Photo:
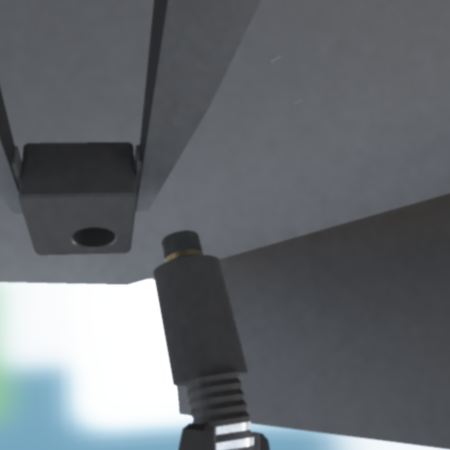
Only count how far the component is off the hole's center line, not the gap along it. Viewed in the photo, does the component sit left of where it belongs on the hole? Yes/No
No

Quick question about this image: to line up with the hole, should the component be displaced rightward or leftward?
It should be displaced leftward.

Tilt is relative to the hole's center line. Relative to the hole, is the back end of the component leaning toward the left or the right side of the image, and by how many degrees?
Toward the right side, 5 degrees

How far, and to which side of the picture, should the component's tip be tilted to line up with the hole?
5° to the right

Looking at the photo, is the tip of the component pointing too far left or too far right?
It's pointing too far left.

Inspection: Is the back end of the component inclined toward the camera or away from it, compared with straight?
The back end is inclined 5° away from the camera.

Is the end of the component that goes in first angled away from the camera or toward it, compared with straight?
toward

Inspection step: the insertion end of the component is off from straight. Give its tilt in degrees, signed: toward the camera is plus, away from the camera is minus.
5°
